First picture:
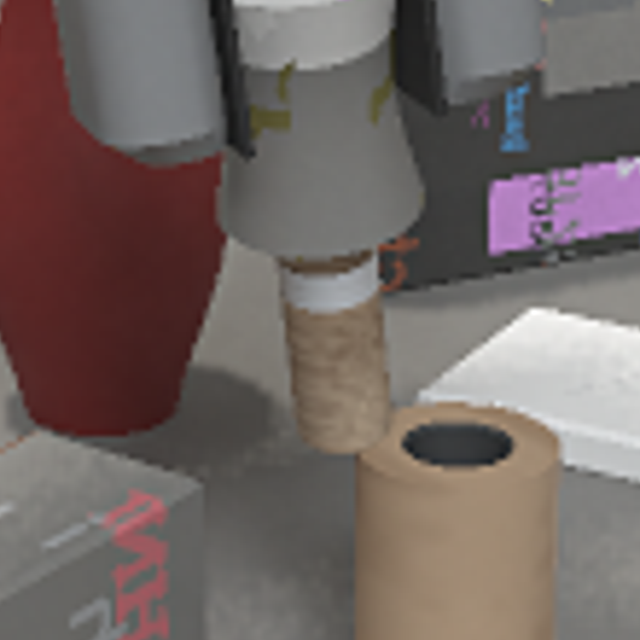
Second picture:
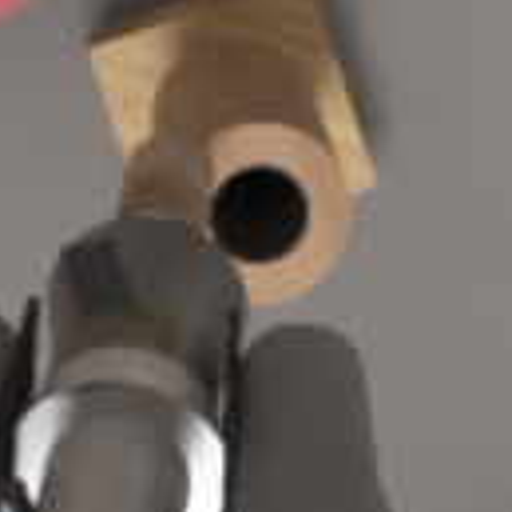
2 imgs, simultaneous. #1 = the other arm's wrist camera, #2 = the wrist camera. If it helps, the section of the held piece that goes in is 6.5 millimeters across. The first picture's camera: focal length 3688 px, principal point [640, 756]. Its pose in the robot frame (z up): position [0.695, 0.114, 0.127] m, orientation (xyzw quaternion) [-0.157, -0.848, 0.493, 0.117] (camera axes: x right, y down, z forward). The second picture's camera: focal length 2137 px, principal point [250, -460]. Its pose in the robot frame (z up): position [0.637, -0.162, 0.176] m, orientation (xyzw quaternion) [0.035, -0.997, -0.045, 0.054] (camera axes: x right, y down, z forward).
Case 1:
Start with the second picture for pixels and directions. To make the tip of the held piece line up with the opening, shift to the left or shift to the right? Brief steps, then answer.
Tip at [170, 171], opening at [259, 214]
Gap along the axis ≈ 0.7 mm
Pushed straight in, it lands at [169, 167]
Its miss has a component of 77.3 px to the left
Scale that way ≈ 13.53 px/mm
Offset = 77.3 / 13.53 = 5.7 mm
So: right
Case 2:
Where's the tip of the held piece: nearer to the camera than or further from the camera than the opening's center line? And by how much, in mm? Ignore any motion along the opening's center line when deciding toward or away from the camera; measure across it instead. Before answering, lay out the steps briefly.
The second picture: tip at [170, 171], opening at [259, 214]
The first picture: tip at [344, 426], opening at [458, 444]
Let g be the gap along the axis, d the offset away from the second picture's camera, and s the offset to the right in the second picture
s ≈ -5.7 mm
In the second picture it looks -4.7 mm out along the axis: 0.4 g + 0.92 d + 0.04 s = -4.7
In the first picture it looks 1.0 mm out along the axis: 0.91 g - 0.33 d + 0.25 s = 1.0
Solving: g = 0.8 mm, d = -5.2 mm
So: 5.2 mm nearer
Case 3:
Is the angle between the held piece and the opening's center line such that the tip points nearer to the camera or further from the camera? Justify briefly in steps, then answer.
Tip at [170, 171]
30 mm back along its center line: [125, 428]
If it were straight, that would be at [204, 366]
The difference has a component of 46.3 px further from the camera
At about 16.0 px/mm, that's 46.3 / 16.0 = 2.9 mm
Its tail end leans asin(2.9 / 30) = 6° that way, so its tip points nearer to the camera
So: nearer
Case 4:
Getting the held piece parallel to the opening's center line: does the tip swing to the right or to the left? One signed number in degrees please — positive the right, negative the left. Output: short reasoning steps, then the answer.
Tip at [170, 171]
30 mm back along its center line: [125, 428]
If it were straight, that would be at [204, 366]
The difference has a component of 90.6 px to the left
At about 16.84 px/mm, that's 90.6 / 16.84 = 5.4 mm
Its tail end leans asin(5.4 / 30) = 10° that way, so its tip points to the right
So: -10
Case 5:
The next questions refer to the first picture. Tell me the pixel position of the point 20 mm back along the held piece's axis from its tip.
[317, 169]
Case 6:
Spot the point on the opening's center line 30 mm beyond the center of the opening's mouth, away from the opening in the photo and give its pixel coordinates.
[467, 12]
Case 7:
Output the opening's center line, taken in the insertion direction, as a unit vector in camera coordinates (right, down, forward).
[-0.04, 0.87, 0.49]
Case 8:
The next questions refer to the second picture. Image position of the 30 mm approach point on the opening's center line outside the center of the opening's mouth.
[312, 416]
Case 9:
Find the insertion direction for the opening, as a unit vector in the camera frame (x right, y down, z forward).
[-0.10, -0.09, 0.99]
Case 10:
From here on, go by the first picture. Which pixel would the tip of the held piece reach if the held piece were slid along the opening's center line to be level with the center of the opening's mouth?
[344, 436]
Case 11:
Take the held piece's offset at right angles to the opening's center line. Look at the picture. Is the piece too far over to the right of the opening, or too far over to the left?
left
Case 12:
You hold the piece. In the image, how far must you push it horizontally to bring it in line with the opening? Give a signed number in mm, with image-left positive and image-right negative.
-7.7 mm
